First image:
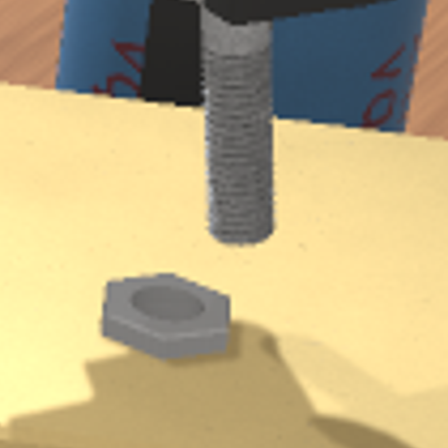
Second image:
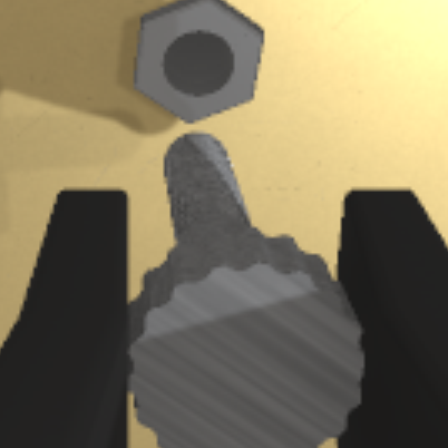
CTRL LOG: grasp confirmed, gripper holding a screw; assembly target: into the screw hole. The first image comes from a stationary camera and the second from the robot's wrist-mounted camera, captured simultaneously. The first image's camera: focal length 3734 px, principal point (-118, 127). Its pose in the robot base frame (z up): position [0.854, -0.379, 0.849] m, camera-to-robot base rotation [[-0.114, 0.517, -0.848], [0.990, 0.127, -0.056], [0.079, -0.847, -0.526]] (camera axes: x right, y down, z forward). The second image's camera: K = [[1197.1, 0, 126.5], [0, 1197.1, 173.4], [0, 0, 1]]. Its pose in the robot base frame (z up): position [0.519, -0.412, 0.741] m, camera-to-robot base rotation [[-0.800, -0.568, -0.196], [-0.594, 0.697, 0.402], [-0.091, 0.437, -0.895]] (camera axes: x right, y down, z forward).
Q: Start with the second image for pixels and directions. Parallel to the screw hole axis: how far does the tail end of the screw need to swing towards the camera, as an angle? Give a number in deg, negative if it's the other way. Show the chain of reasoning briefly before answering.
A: If it were straight, the screw would be seen about 30° from end-on
It's seen about 20° from end-on
Its tail end leans 30 - 20 = 10° closer to the camera, so its tip points farther from the camera
So: -10

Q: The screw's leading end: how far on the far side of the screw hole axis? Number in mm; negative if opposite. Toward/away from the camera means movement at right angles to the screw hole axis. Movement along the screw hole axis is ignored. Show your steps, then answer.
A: The second image: tip at (196, 162), screw hole at (198, 64)
The first image: tip at (241, 230), screw hole at (167, 303)
Let g be the gap along the axis, d the offset away from the second image's camera, and s the offset to the right in the second image
s ≈ -1.6 mm
In the second image it looks 11.4 mm out along the axis: 0.42 g + 0.91 d + 0.01 s = 11.4
In the first image it looks 9.7 mm out along the axis: 0.89 g + 0.33 d + 0.32 s = 9.7
Solving: g = 8.2 mm, d = 8.7 mm
So: +8.7

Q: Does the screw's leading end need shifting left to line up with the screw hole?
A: No
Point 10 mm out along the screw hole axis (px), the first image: (178, 227)
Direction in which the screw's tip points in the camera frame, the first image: [0.07, 0.87, 0.48]
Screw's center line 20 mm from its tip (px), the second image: (212, 228)
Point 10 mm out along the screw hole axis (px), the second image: (203, 101)
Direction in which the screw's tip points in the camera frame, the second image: [-0.03, -0.34, 0.94]
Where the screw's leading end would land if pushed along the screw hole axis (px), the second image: (192, 130)
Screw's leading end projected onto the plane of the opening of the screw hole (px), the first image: (232, 292)

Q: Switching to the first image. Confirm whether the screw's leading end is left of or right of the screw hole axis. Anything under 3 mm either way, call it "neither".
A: Right
